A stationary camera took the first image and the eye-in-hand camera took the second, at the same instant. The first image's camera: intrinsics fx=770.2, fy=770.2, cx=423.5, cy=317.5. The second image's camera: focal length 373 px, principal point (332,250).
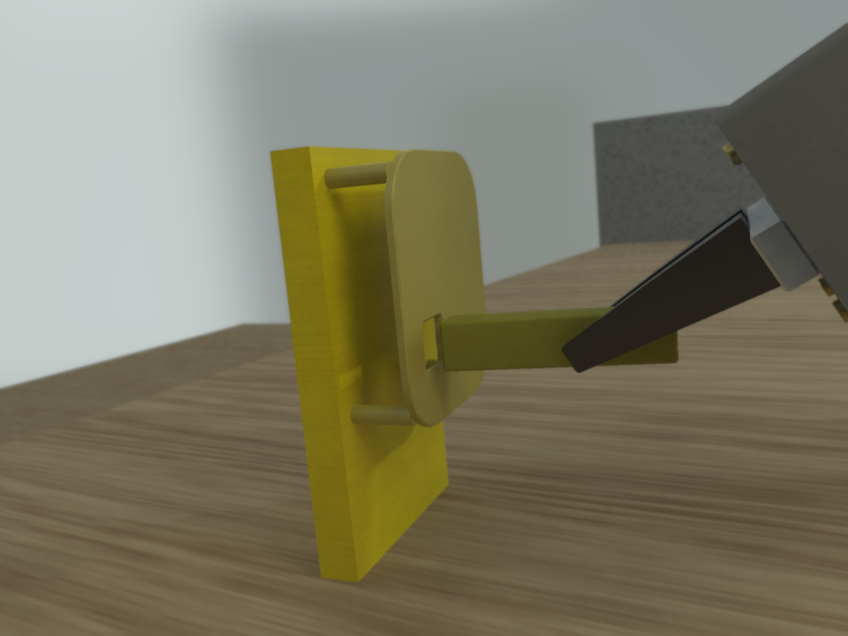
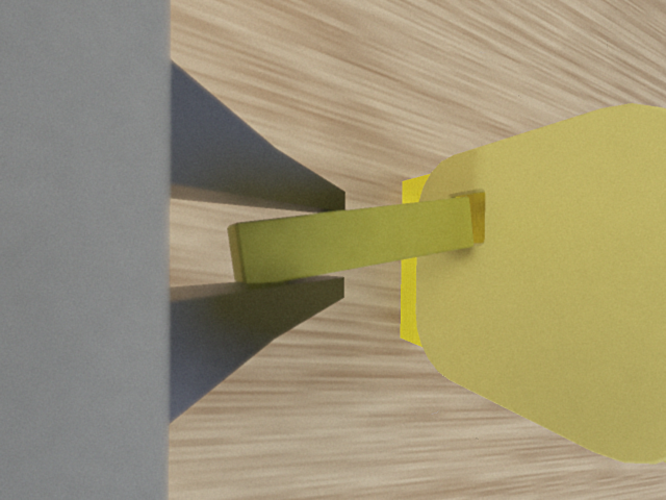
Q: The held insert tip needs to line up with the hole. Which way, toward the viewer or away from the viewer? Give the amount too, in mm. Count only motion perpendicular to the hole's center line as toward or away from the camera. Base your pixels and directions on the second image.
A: 0 mm

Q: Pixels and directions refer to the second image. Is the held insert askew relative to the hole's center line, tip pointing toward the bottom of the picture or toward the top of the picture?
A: up

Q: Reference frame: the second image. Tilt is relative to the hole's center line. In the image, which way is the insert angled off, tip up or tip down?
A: Tip up
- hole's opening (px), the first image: (434,343)
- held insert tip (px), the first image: (446,343)
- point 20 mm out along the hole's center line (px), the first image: (508,342)
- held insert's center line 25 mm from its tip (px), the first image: (542,338)
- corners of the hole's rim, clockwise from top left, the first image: (422,323), (441,314), (445,362), (427,374)
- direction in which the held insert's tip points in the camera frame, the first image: [-0.97, 0.05, 0.25]
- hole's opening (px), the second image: (464,218)
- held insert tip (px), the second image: (455,222)
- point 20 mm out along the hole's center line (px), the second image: (399,215)
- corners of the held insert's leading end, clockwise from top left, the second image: (439,203), (469,198), (473,244), (443,244)
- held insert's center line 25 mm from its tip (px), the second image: (372,235)
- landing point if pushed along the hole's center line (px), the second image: (463,223)
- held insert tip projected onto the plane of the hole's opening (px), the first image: (436,343)
